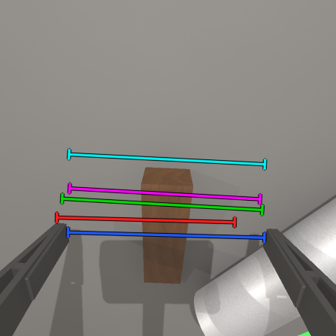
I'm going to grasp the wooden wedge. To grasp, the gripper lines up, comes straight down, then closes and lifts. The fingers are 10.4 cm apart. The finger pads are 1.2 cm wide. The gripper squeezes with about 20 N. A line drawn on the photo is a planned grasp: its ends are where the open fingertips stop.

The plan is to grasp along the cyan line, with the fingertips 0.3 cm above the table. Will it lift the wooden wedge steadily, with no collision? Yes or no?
No
